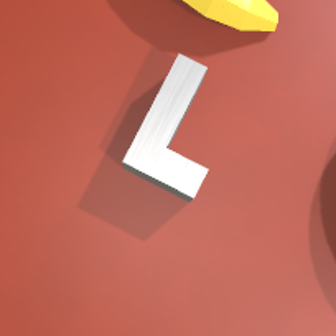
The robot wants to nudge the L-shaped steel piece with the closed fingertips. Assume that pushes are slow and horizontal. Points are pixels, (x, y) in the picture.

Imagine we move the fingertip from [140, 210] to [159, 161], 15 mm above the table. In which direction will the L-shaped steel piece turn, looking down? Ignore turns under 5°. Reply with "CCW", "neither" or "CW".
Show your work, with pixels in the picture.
In the picture, it goes mostly up.
The center of mass is at [168, 135].
The push's line passes through the center of mass.
Pushing up, through the center of mass, slides it with almost no turn.
Answer: neither
